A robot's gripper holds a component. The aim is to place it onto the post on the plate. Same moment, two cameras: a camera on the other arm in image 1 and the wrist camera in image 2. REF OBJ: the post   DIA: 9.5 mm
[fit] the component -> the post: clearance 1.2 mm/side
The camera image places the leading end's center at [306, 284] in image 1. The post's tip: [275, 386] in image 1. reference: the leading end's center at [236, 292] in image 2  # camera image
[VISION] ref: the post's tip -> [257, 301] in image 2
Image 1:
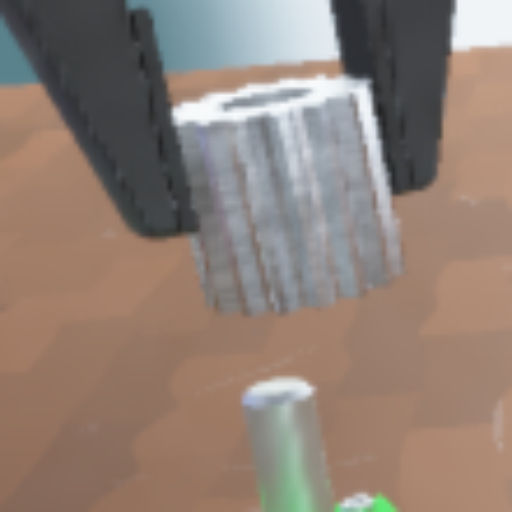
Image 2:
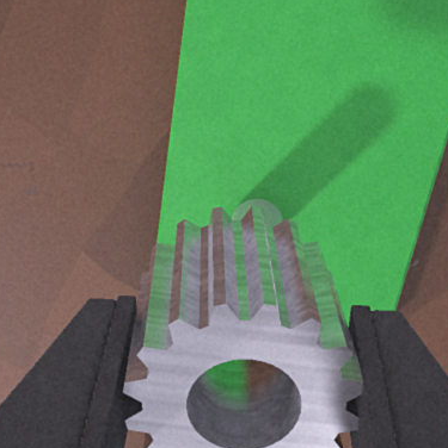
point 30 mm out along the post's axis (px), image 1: [231, 153]
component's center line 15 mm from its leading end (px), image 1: [279, 162]
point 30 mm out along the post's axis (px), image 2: [257, 444]
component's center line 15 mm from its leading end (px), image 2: [240, 362]
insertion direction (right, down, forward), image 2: [0.08, -0.44, 0.90]
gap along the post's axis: 14.4 mm
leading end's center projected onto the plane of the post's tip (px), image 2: [238, 238]
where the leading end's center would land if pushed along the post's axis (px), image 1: [326, 397]
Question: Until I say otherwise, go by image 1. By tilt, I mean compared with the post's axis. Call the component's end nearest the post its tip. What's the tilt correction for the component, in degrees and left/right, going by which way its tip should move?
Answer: 3° left
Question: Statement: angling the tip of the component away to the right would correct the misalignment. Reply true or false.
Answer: false
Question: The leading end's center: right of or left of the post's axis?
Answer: right
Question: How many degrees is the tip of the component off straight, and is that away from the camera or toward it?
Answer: 3°, away from the camera
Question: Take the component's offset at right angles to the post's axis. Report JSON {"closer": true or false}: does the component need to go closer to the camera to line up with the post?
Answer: {"closer": false}
